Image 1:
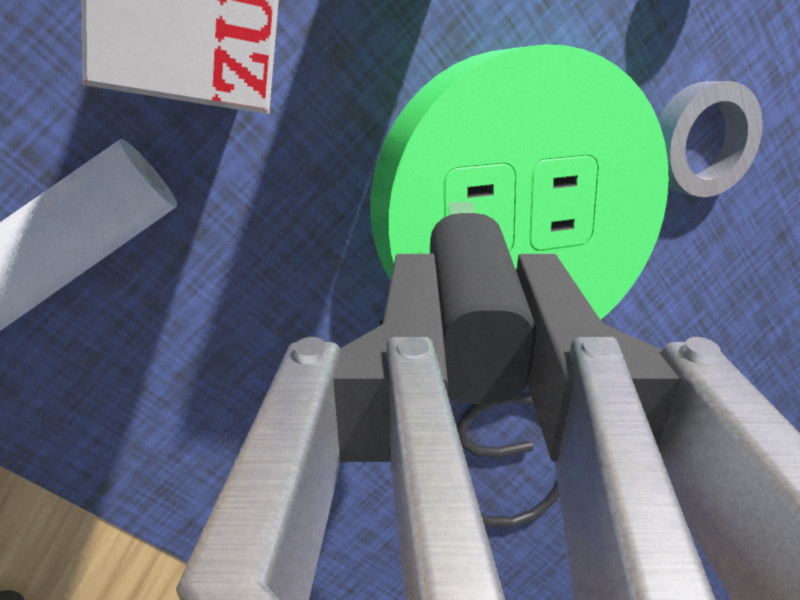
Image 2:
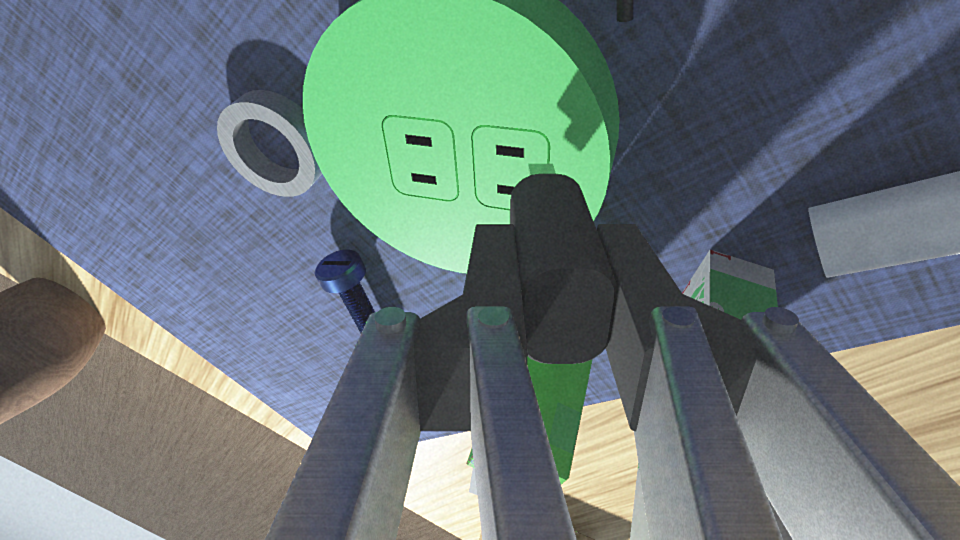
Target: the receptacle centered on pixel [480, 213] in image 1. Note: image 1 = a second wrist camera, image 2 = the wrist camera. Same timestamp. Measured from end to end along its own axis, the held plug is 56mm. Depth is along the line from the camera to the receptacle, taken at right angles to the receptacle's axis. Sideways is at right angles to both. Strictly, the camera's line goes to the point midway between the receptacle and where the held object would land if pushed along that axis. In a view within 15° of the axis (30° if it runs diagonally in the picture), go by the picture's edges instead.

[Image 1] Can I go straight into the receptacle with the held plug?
Not yet. Tilt the held plug's tail end 18.2° up in the image and 9.5° farther from the camera, pivoting on its tip. Shift the held plug 6 mm up in the image and 8 mm farther from the camera. Then guide it straight in.
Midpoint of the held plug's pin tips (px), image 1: (458, 226)
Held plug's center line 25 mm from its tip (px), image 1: (468, 273)
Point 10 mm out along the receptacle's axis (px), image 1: (496, 221)
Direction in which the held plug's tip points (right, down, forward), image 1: [0.00, -0.53, 0.85]
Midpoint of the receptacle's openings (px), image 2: (510, 171)
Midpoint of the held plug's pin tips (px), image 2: (538, 188)
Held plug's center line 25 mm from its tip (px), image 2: (548, 234)
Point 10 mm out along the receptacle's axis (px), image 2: (500, 192)
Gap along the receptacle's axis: 7 mm
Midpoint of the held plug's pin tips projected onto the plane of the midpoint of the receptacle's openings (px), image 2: (544, 173)
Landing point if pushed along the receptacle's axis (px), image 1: (448, 220)
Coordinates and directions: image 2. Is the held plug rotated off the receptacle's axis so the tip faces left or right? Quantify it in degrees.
12.6° left
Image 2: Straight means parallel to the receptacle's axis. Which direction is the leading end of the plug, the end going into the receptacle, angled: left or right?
left
